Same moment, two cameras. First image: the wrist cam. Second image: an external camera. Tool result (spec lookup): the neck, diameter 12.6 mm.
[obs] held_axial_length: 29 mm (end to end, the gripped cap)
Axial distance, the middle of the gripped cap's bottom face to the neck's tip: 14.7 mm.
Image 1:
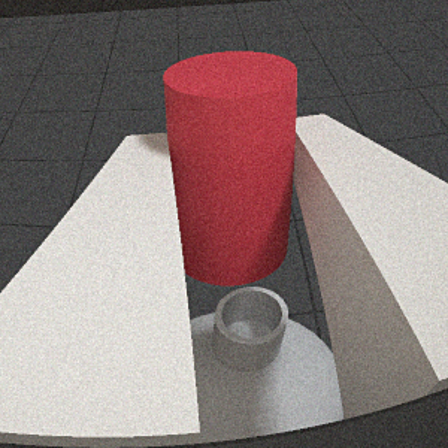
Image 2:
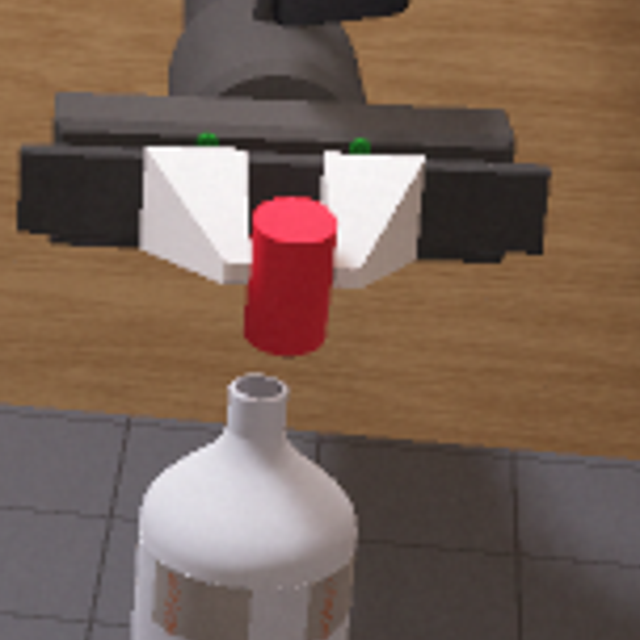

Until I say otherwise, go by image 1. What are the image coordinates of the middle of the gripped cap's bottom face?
(230,249)

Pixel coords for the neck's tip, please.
(251,313)

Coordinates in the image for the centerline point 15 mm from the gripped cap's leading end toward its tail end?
(231,166)

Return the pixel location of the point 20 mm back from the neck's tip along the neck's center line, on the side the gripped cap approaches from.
(263,234)

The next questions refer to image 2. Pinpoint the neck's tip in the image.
(259,387)

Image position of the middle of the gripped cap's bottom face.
(284,333)

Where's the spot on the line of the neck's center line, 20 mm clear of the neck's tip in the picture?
(265,305)

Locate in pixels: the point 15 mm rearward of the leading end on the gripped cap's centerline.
(290,276)

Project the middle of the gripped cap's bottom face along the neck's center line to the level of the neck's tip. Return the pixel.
(279,394)

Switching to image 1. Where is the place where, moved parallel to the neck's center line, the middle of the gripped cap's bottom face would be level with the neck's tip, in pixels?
(225,305)

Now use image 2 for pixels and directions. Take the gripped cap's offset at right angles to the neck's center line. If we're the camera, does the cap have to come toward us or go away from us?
away from us

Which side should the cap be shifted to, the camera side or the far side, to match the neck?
The far side, 2.3 mm.

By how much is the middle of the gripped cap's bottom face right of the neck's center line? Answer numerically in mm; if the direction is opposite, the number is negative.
4.4

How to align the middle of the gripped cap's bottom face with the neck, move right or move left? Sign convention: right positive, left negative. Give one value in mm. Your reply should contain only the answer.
-4.4

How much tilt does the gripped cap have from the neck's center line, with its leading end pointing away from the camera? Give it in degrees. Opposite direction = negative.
8

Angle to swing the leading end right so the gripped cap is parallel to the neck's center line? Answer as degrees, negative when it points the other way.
1
